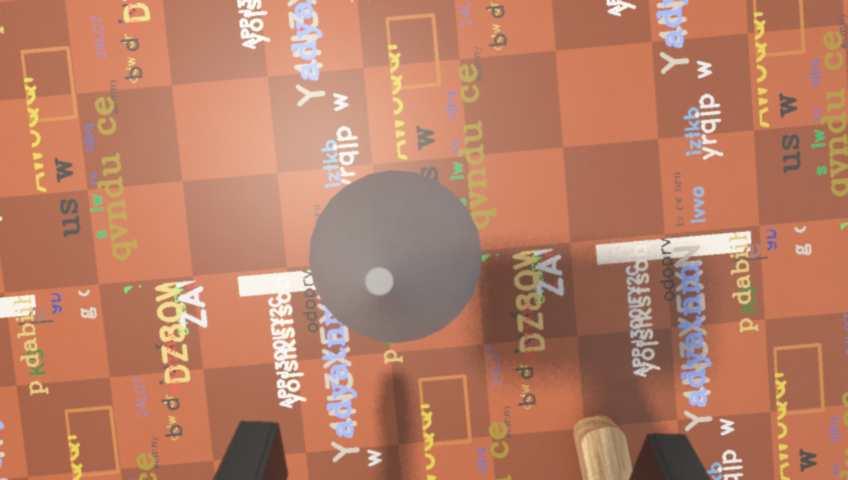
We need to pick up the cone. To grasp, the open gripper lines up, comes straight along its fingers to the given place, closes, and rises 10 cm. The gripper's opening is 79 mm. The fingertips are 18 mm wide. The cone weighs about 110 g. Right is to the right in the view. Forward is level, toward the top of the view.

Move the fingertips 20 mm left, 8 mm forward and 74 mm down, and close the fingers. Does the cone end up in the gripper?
No

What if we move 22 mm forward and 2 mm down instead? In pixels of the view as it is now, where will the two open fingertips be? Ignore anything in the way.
[285, 348] and [633, 359]

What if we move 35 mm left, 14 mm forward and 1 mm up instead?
[123, 386] and [481, 397]
